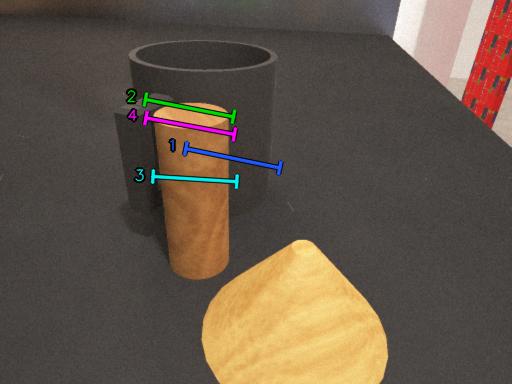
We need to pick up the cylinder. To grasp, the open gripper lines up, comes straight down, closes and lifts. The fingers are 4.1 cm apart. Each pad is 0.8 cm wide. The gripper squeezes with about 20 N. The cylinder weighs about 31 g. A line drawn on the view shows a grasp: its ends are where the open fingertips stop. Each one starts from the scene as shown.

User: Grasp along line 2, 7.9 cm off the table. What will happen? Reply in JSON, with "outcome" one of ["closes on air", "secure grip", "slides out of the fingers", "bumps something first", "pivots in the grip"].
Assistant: {"outcome": "closes on air"}

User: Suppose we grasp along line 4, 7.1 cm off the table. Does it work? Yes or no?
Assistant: Yes
